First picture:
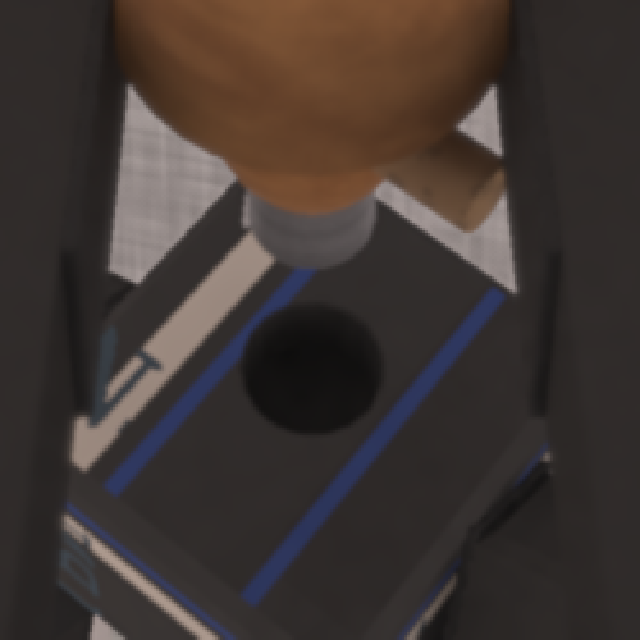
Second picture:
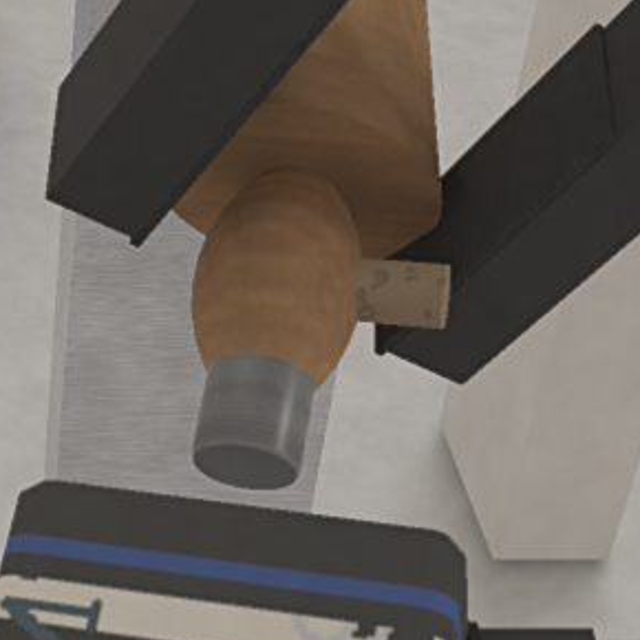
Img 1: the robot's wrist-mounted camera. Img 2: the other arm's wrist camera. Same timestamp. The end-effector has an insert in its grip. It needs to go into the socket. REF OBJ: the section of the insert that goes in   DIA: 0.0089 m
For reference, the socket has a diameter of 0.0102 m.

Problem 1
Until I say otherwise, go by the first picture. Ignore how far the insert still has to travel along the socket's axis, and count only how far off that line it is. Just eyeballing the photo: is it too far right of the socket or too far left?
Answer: It's too far left.

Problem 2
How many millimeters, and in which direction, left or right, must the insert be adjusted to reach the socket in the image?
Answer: 1 mm, right

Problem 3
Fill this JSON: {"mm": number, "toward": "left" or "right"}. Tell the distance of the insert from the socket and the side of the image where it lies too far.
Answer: {"mm": 1, "toward": "left"}

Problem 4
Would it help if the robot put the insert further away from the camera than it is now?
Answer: No
